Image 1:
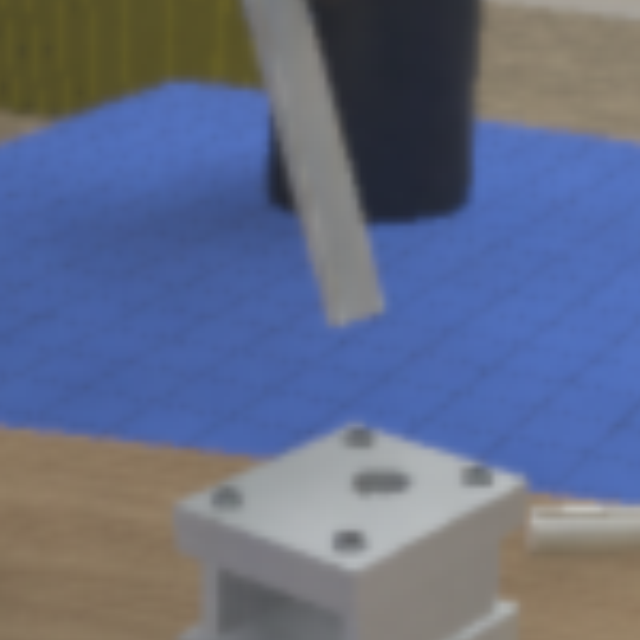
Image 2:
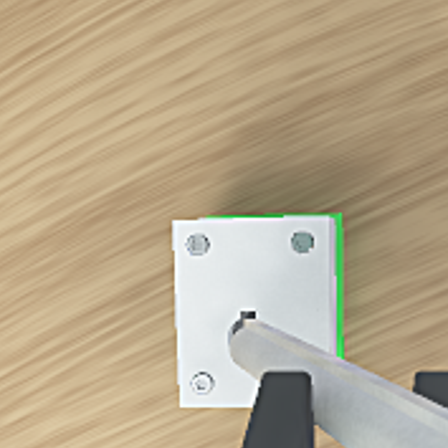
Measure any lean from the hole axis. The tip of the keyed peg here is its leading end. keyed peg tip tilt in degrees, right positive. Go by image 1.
16
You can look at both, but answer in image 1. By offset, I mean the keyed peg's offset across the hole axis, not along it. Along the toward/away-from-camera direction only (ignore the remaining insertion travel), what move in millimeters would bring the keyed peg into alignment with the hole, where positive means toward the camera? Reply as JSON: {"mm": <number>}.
{"mm": 1.1}
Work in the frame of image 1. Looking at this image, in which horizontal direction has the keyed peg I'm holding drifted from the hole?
To the left.
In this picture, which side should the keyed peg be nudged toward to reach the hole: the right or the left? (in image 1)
It should be nudged toward the right.
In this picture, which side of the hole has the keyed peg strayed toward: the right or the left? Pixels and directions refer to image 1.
It has strayed toward the left.
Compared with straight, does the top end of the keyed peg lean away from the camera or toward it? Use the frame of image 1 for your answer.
away
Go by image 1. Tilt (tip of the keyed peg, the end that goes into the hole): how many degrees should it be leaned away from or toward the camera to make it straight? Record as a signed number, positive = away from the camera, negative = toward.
14°
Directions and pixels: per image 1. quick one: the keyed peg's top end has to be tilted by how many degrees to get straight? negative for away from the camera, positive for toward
+14°
